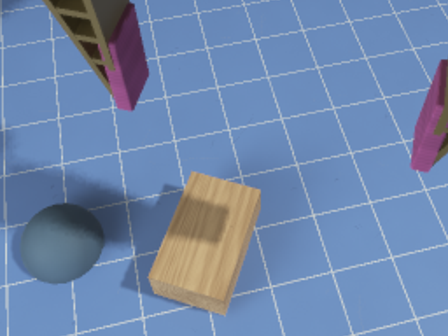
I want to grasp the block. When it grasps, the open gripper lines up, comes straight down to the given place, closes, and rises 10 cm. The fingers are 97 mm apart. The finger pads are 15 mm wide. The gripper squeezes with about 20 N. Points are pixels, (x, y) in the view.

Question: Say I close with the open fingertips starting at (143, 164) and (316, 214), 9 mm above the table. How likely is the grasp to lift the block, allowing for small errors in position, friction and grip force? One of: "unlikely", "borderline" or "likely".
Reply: likely
